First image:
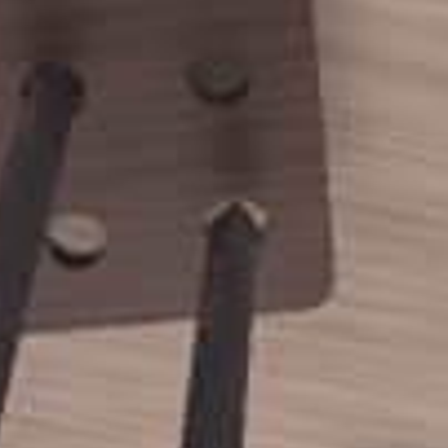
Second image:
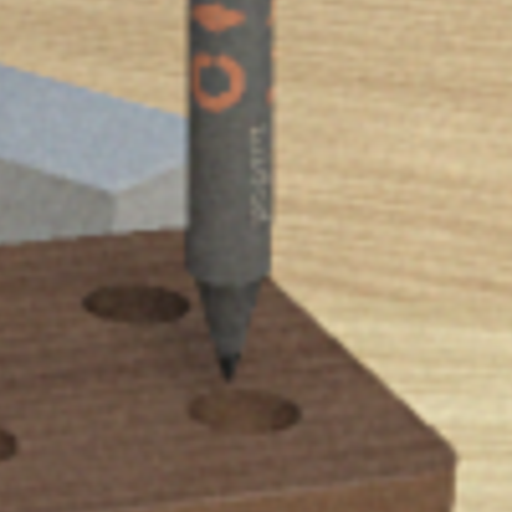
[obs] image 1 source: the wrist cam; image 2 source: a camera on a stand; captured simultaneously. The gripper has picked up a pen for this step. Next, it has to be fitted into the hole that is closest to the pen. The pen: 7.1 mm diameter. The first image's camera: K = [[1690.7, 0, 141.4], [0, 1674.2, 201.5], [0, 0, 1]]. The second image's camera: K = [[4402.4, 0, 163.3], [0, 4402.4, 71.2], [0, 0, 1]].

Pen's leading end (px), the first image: (236, 203)
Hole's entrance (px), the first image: (236, 227)
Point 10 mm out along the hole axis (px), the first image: (237, 256)
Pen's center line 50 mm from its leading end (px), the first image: (219, 369)
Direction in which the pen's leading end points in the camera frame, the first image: [0.09, -0.40, 0.91]
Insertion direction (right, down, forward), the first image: [0.05, -0.41, 0.91]
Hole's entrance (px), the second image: (244, 411)
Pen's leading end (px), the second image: (227, 379)
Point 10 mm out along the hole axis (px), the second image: (250, 297)
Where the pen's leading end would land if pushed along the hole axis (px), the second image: (227, 390)
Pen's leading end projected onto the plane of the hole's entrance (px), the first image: (236, 200)
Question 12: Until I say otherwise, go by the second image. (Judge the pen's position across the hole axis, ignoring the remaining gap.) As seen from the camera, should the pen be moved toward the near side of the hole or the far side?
near
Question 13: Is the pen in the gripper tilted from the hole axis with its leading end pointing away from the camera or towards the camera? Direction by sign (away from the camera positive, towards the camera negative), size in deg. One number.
1
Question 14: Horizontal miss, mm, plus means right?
-1.5 mm
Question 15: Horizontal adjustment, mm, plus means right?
1.5 mm
